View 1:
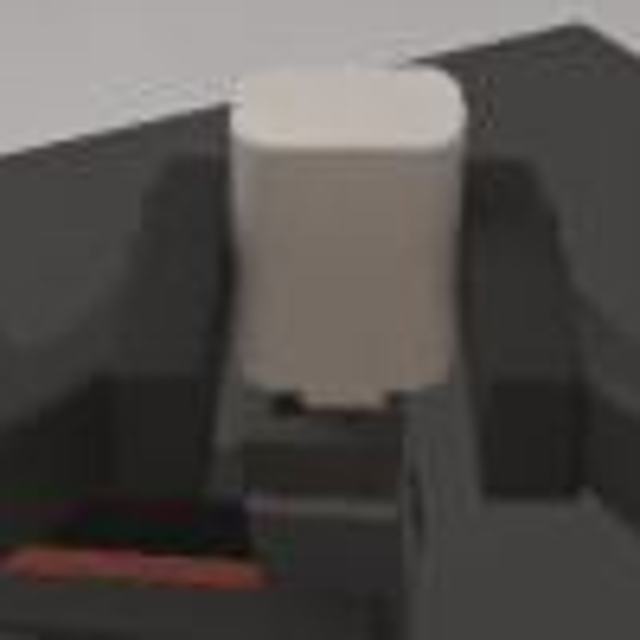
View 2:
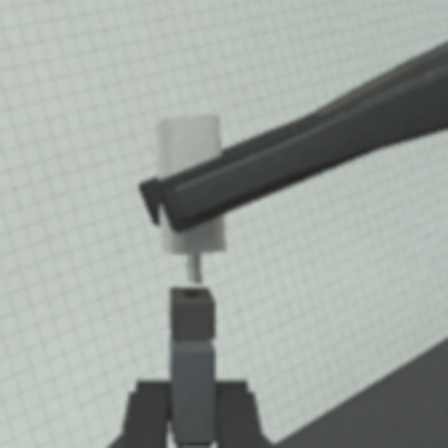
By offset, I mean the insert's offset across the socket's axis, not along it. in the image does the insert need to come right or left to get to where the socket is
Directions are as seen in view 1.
left

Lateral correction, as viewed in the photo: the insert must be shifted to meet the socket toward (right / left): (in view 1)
Left

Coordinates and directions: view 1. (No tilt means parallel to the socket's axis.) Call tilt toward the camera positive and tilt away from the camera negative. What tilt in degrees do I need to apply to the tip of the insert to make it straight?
-2°

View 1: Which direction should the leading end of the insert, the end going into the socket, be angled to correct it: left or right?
right

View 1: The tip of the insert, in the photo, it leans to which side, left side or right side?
left

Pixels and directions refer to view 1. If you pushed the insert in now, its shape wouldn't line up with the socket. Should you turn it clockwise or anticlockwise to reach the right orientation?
Turn it clockwise.

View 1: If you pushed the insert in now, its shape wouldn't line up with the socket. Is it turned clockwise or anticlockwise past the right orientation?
It's turned anticlockwise past it.

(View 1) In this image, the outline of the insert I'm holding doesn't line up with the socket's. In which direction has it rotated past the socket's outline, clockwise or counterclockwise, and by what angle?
Counterclockwise, 8°.

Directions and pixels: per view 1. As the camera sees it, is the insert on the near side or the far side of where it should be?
the near side

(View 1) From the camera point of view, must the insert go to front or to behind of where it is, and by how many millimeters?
To behind, 1 mm

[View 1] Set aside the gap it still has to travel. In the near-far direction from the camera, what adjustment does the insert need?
Move it farther from the camera.
